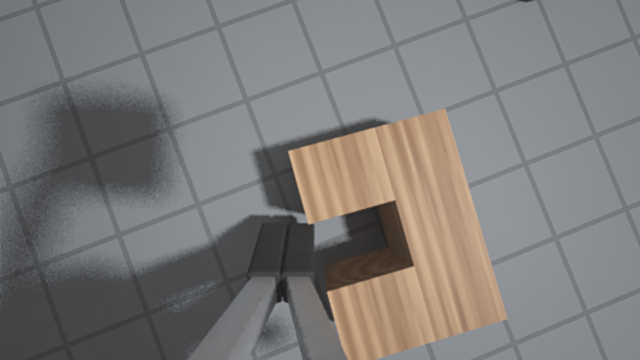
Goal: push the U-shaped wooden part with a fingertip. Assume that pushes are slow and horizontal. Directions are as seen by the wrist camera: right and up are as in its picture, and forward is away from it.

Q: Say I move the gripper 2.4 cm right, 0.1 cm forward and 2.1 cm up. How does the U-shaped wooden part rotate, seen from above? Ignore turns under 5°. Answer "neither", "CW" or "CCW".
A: CW

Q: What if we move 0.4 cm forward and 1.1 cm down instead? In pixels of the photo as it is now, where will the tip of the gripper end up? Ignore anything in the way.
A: [290, 259]
